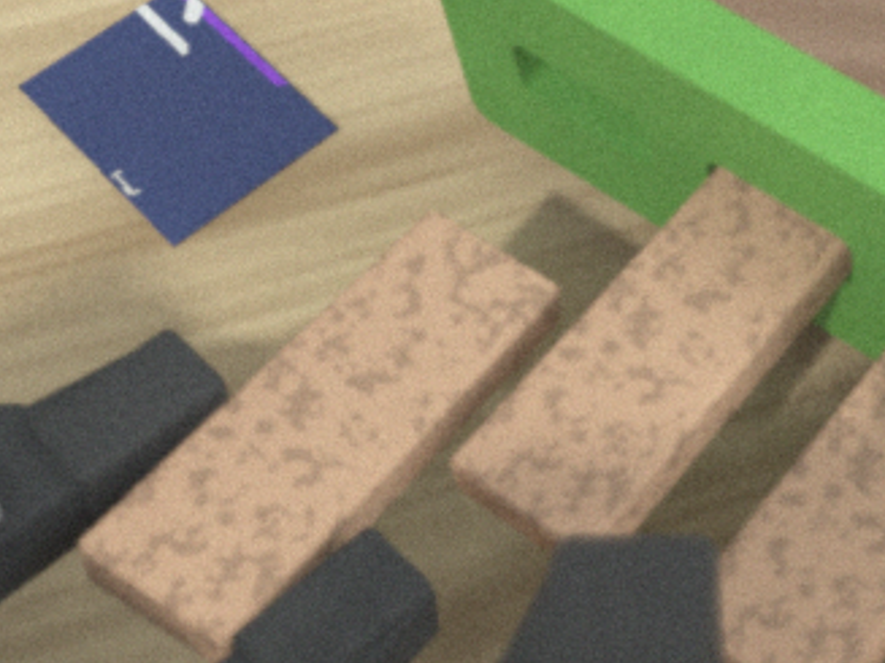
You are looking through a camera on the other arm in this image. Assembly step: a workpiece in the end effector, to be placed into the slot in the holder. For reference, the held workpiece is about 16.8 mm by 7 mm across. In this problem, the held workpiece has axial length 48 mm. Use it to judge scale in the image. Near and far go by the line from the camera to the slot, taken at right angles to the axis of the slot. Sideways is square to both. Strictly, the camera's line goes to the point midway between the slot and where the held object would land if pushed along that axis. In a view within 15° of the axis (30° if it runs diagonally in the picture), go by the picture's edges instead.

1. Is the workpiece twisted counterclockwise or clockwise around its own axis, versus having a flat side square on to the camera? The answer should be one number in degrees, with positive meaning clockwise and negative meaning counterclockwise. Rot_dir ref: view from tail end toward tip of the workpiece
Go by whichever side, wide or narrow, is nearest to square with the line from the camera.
-23
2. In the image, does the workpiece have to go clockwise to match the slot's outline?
No.
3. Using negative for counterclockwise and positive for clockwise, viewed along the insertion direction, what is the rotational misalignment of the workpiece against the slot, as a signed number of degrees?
+6°
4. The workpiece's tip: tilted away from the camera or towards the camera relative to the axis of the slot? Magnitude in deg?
away, 11 degrees
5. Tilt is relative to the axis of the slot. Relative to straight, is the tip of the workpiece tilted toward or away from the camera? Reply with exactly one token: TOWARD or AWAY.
AWAY
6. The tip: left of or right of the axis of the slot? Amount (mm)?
right, 5.2 mm
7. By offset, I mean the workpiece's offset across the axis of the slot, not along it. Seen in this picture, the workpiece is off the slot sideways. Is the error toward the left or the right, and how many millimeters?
Toward the right, 5.2 mm
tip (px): [496, 264]
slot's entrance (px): [582, 105]
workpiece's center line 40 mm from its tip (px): [219, 543]
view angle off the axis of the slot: 67 degrees
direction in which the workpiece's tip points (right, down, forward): [0.49, -0.63, 0.61]
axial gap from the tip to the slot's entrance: 19.8 mm
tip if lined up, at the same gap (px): [457, 231]
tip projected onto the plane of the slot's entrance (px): [618, 138]
